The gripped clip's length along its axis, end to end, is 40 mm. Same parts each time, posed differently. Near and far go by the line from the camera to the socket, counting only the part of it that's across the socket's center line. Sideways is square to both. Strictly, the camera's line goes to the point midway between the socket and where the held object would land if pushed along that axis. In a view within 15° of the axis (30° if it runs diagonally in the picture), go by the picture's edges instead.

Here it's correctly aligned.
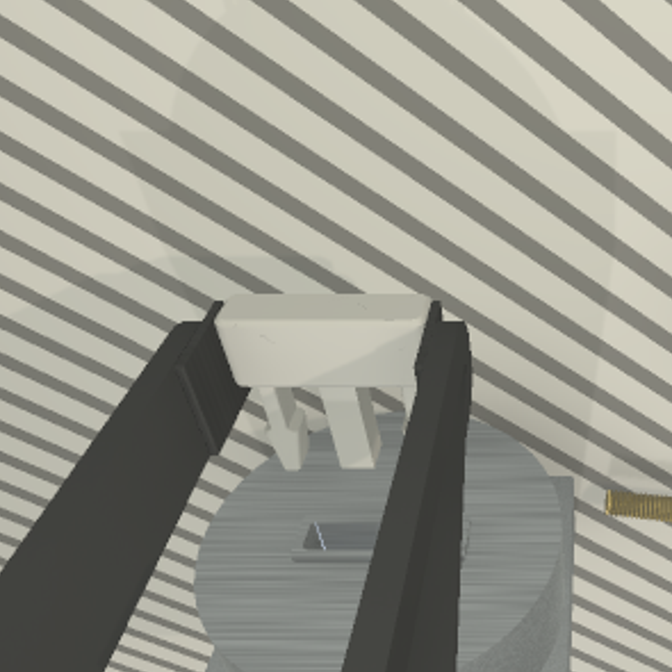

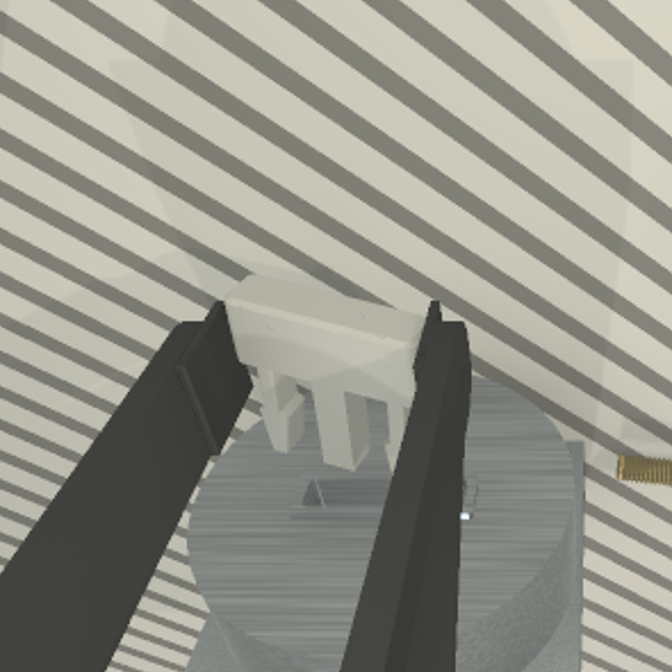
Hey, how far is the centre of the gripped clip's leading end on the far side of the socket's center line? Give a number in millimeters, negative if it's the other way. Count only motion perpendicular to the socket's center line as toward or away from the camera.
2.8
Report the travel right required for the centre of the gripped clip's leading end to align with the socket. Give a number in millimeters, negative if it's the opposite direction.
5.8
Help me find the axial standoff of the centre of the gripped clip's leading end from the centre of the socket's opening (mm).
10.9

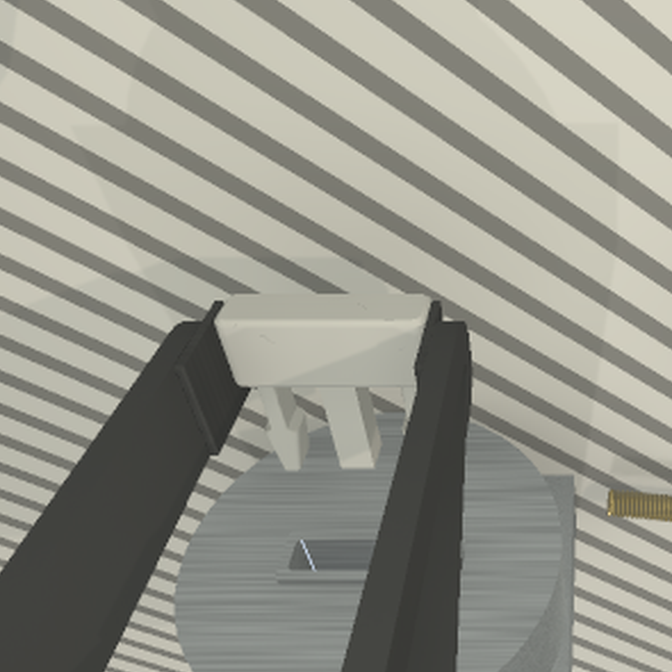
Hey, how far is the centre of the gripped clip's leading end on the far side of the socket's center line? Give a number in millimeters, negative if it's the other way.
10.1
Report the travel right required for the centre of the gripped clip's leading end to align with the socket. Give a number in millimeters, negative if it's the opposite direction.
-4.2
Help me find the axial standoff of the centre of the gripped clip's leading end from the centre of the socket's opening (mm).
20.5

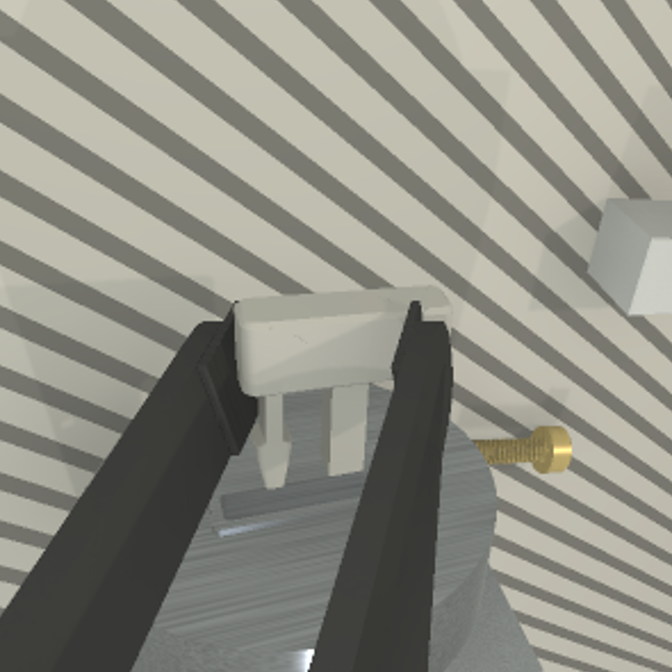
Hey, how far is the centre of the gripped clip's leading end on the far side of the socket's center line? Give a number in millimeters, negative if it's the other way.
-2.1
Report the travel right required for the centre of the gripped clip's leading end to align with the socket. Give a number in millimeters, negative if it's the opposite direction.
-6.1
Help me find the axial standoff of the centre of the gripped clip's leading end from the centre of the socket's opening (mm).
10.1

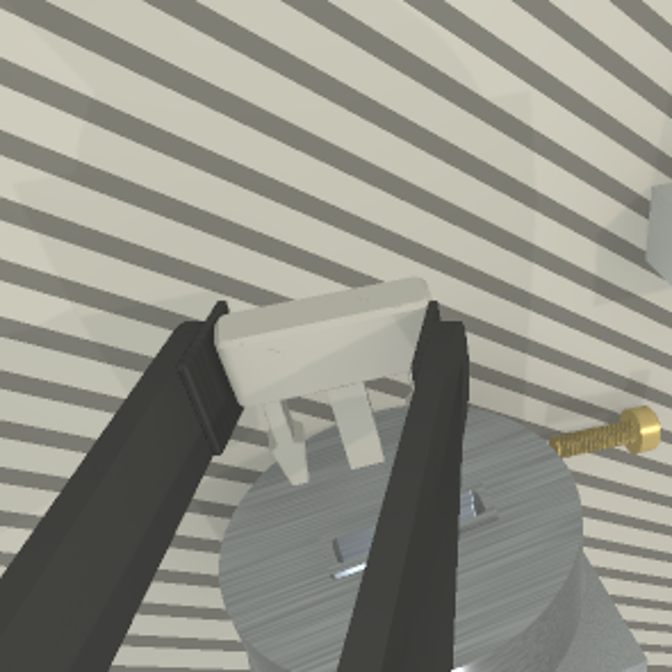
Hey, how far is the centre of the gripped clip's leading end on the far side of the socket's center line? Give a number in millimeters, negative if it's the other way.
0.0
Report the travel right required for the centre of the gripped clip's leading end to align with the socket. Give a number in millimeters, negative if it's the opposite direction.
5.8
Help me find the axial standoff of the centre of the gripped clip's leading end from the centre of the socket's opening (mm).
25.6

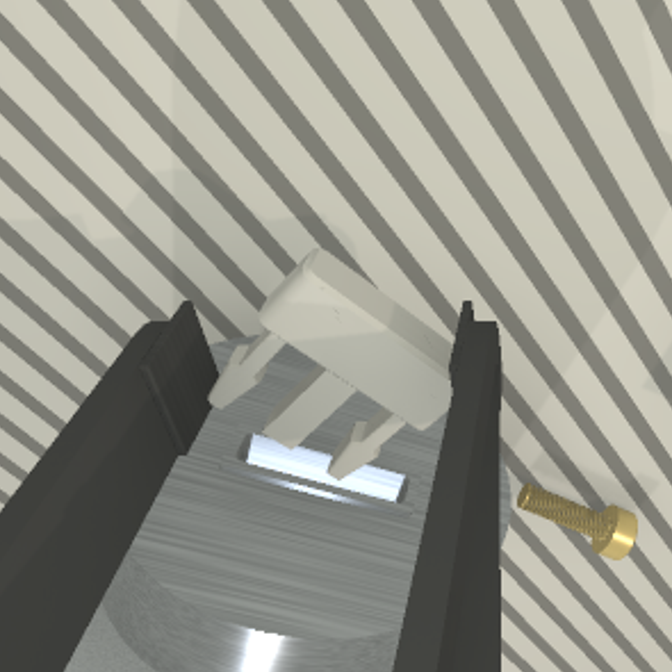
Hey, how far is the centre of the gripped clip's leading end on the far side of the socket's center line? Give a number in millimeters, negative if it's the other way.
1.8
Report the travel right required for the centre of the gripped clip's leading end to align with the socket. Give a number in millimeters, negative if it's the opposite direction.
10.8
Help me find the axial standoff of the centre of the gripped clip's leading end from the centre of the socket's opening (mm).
6.4

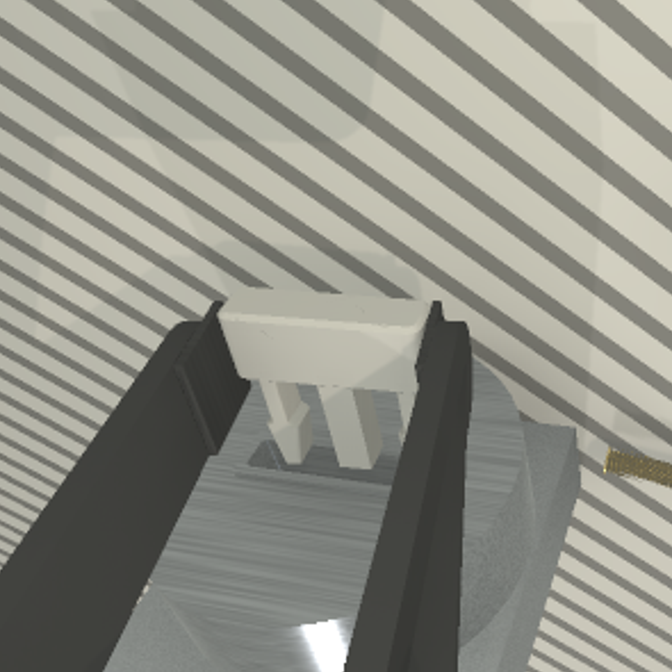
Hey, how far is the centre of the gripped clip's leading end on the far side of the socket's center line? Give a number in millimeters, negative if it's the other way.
-5.6
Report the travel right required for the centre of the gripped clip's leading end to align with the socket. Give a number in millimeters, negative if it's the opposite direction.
-7.1
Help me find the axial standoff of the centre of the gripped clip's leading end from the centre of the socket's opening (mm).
3.0

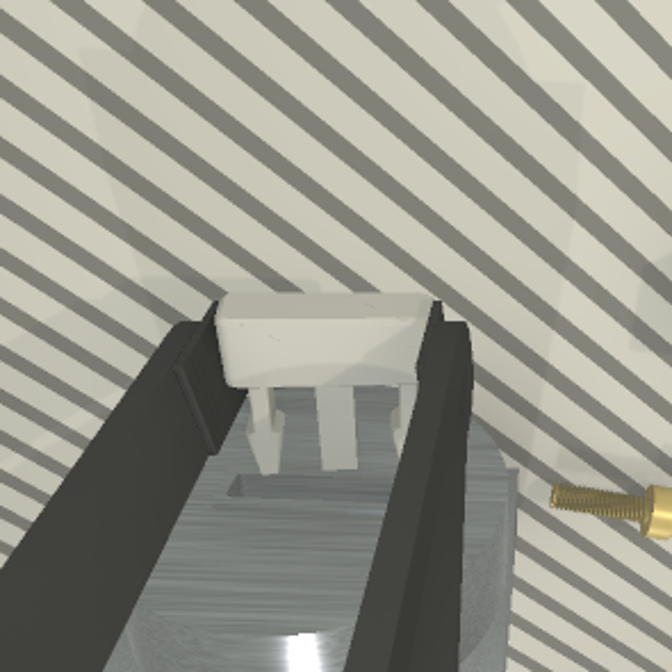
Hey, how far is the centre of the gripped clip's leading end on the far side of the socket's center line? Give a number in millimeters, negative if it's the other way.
-2.3
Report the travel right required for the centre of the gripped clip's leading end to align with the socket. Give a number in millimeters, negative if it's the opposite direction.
-6.1
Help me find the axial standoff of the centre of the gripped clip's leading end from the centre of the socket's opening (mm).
8.6
